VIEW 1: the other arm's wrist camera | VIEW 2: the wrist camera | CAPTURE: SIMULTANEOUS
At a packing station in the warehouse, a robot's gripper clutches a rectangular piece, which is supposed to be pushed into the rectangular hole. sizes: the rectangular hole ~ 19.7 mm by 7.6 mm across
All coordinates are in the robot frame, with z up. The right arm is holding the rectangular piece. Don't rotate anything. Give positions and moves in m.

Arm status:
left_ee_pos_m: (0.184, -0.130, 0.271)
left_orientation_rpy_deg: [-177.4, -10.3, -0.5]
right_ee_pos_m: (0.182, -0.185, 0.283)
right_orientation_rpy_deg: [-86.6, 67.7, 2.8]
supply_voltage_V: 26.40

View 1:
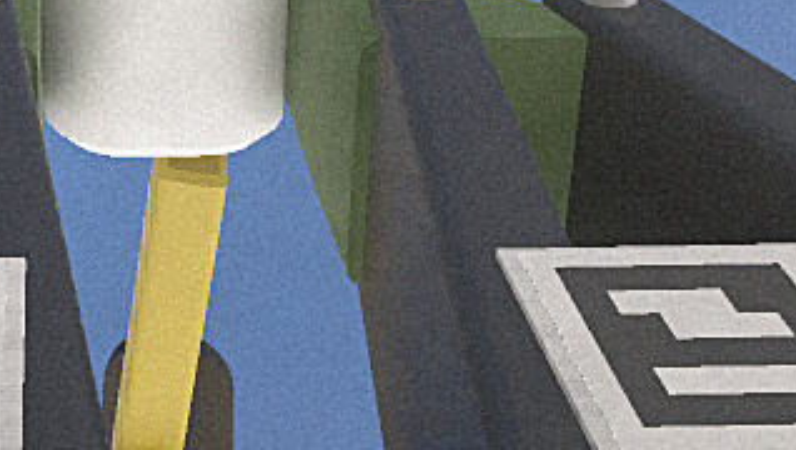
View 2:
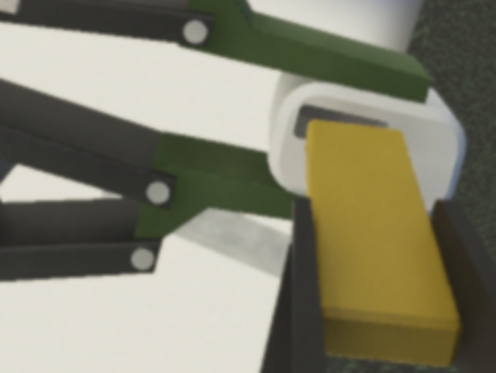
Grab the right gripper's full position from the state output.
(0.182, -0.185, 0.283)
